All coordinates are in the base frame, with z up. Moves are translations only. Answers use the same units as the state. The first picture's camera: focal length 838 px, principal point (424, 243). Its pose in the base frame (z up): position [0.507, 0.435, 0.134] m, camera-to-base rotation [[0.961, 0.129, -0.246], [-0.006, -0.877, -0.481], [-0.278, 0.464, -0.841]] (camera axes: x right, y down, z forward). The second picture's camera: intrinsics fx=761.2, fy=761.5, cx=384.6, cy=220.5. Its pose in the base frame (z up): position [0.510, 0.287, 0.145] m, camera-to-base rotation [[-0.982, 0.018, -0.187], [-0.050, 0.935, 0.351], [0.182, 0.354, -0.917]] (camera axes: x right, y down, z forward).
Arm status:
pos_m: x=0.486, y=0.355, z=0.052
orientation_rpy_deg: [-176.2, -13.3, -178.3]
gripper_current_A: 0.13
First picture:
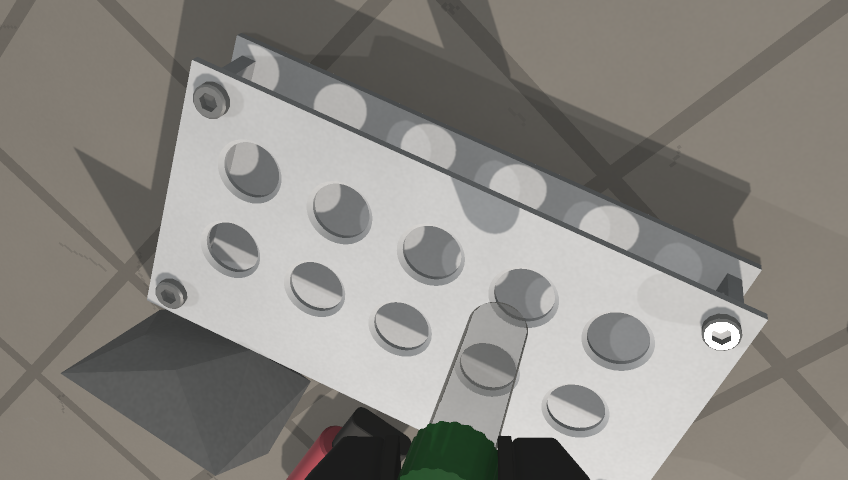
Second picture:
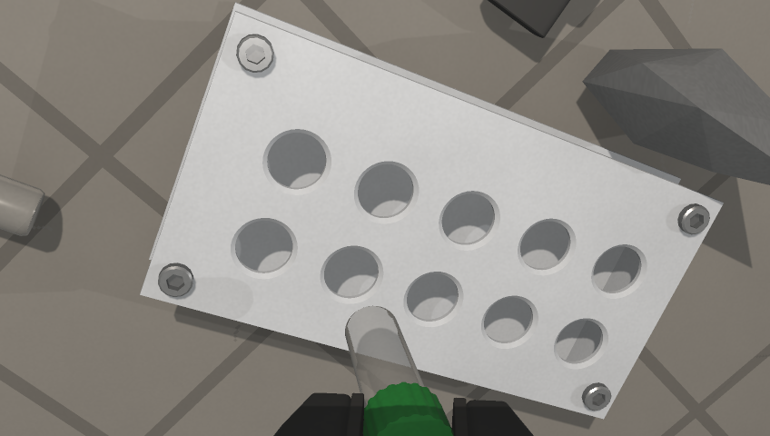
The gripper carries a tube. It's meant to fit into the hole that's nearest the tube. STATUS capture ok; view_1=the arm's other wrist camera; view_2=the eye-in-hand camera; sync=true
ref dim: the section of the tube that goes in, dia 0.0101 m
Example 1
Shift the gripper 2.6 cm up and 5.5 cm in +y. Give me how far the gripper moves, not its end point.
x=0.000, y=0.055, z=0.026
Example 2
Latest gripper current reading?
0.13 A
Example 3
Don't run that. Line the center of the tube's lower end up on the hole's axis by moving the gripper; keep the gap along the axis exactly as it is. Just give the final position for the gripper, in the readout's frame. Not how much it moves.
x=0.488, y=0.351, z=0.052
